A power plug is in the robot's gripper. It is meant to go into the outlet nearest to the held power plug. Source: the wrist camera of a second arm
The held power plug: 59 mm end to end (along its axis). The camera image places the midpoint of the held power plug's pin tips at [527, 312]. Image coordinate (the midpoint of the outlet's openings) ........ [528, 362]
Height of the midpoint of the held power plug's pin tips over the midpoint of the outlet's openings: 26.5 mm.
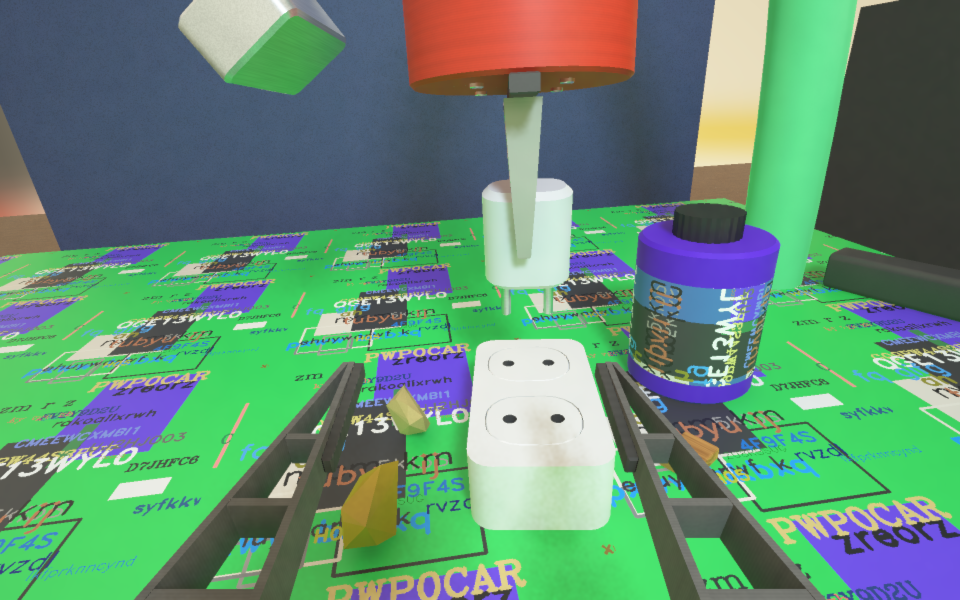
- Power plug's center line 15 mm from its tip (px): [527, 283]
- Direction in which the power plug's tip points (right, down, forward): [0.05, 0.87, 0.50]
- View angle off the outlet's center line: 59°
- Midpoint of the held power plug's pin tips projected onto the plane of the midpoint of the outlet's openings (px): [527, 362]

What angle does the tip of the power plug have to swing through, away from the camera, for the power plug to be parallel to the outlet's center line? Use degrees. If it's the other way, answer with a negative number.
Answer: -6

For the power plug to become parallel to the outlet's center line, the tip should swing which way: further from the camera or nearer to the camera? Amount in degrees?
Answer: 6° nearer

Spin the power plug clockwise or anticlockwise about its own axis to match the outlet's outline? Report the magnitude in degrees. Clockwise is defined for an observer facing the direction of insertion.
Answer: 0°

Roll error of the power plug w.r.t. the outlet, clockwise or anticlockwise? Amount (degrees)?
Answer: 0°
